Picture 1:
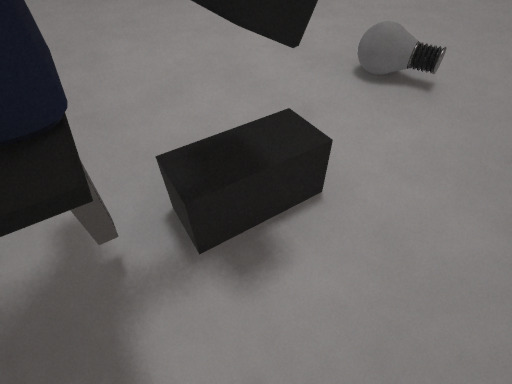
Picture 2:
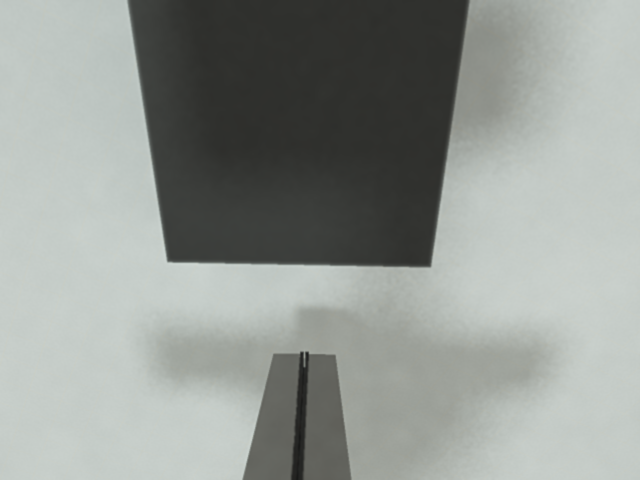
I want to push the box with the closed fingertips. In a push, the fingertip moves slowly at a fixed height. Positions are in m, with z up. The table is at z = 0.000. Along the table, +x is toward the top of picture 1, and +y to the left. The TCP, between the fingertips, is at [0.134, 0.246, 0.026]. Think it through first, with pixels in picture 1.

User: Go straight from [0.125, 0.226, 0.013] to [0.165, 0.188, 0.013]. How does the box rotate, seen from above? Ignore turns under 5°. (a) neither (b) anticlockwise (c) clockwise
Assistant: Center of mass: [247, 175]
Path: [148, 260] to [226, 201]
Looking along the push, its line passes 0.001 m left of the center of mass.
That leaves almost no lever to turn it.
Answer: a
